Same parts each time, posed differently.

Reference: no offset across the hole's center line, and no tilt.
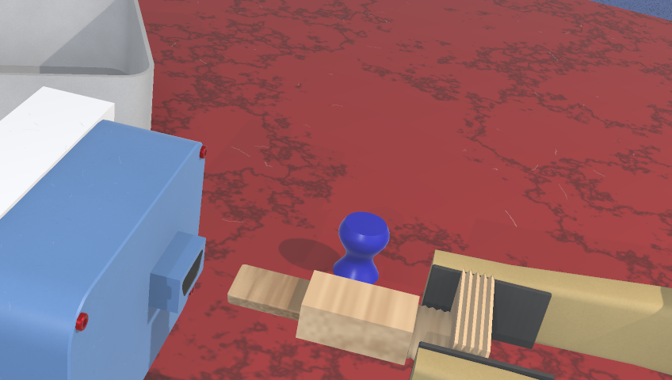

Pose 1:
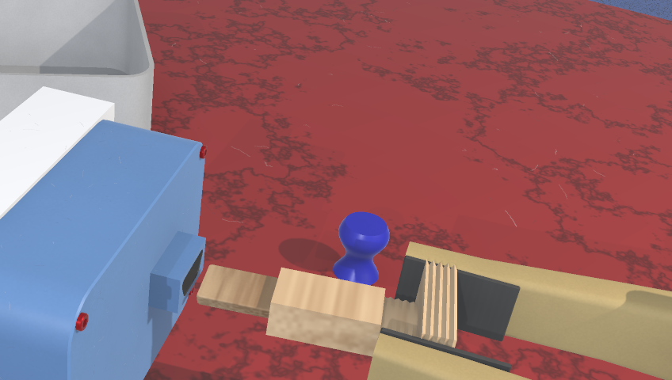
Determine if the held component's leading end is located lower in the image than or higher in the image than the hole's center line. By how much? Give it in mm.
Lower, 2.6 mm
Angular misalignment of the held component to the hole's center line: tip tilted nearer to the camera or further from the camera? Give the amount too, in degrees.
Nearer, 3.2°
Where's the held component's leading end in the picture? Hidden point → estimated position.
(202, 285)
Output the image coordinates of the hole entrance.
(192, 274)
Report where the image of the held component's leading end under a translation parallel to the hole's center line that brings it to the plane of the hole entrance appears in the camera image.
(191, 283)

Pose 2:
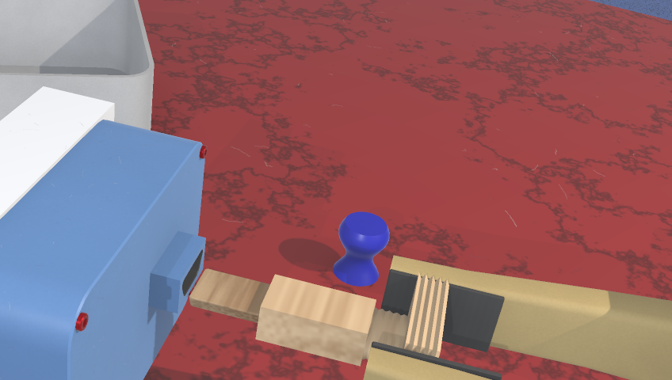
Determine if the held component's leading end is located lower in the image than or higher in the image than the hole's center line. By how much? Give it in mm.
Lower, 4.0 mm
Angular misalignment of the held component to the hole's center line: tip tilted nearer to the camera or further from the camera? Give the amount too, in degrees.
0.0°
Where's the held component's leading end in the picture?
(196, 288)
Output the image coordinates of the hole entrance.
(192, 274)
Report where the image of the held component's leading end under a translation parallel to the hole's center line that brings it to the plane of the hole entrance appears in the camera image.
(194, 288)

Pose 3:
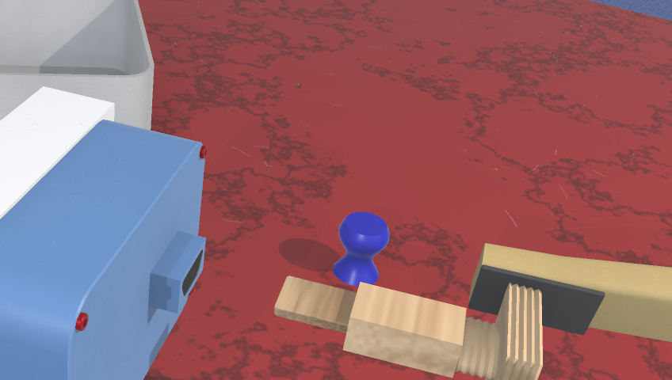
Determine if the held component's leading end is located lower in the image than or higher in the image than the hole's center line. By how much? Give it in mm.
Lower, 0.1 mm
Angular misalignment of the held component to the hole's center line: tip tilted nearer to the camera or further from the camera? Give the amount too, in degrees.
0.0°
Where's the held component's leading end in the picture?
(280, 297)
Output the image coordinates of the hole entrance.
(192, 274)
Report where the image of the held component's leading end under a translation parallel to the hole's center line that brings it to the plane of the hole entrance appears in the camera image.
(192, 275)

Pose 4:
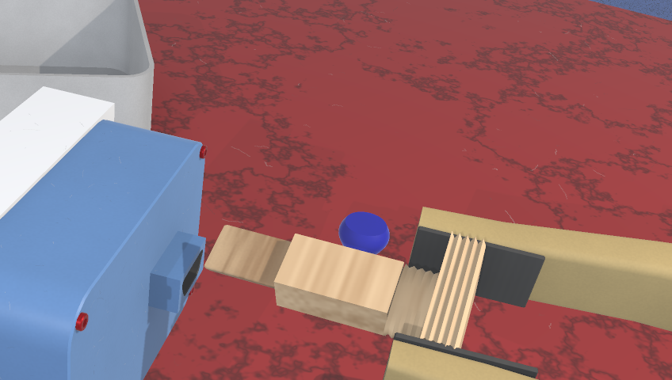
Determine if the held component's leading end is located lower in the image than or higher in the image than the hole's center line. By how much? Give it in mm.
Higher, 9.2 mm
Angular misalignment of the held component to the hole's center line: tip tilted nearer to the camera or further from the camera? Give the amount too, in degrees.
Further, 6.5°
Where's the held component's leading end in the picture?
(215, 250)
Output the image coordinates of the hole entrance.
(192, 274)
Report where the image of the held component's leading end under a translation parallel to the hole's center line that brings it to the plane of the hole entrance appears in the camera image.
(194, 244)

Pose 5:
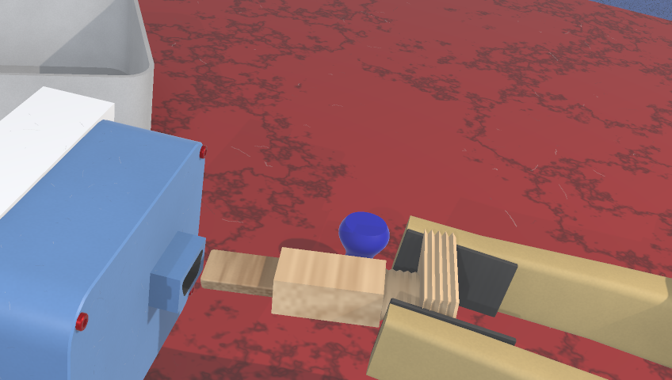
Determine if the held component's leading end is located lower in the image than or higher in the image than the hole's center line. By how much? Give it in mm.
Higher, 2.3 mm
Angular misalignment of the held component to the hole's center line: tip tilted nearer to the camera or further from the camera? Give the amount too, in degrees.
Nearer, 2.1°
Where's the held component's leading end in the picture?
(205, 270)
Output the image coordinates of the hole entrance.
(192, 274)
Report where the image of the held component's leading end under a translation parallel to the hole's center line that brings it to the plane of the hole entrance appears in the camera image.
(197, 268)

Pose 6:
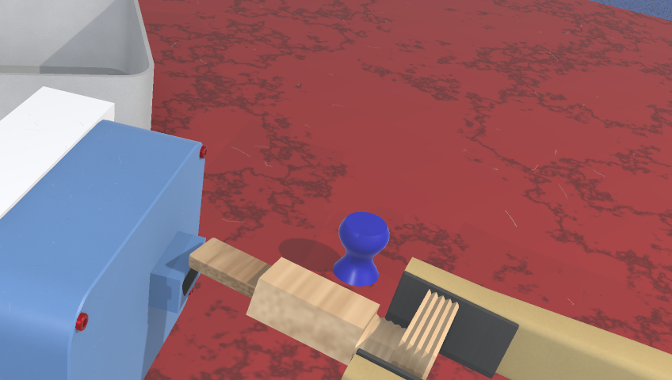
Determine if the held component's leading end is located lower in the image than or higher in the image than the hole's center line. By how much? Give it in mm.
Higher, 7.1 mm
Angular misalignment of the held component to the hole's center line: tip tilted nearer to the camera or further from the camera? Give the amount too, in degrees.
Further, 4.3°
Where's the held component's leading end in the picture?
(199, 253)
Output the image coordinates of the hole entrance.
(192, 274)
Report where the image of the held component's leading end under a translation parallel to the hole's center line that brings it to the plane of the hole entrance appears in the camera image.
(194, 252)
